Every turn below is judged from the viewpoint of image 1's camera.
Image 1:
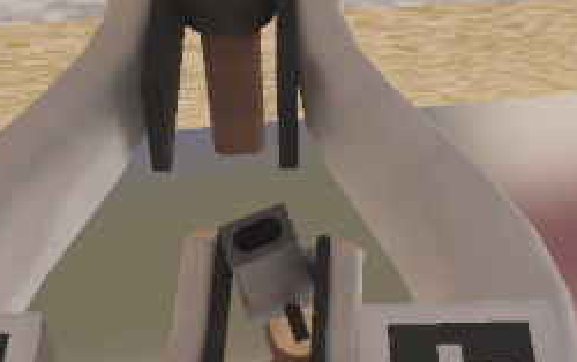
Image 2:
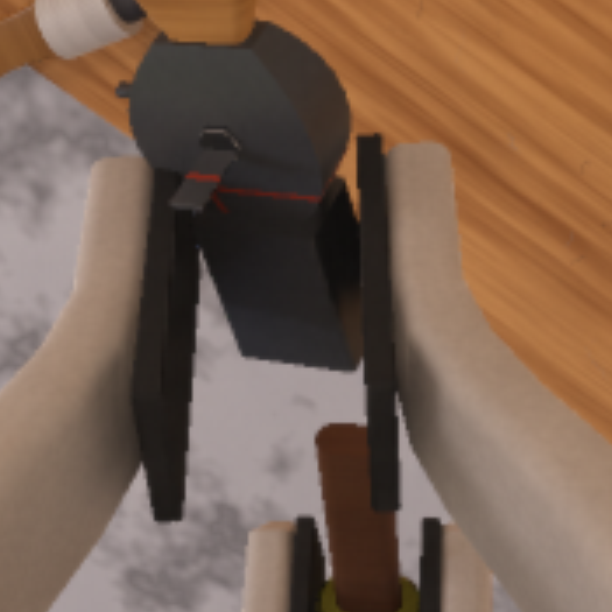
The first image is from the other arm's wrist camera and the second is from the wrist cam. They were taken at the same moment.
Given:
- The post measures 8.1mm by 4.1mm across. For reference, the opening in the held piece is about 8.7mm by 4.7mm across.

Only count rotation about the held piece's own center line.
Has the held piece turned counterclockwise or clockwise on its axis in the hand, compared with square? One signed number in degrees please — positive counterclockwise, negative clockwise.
+23
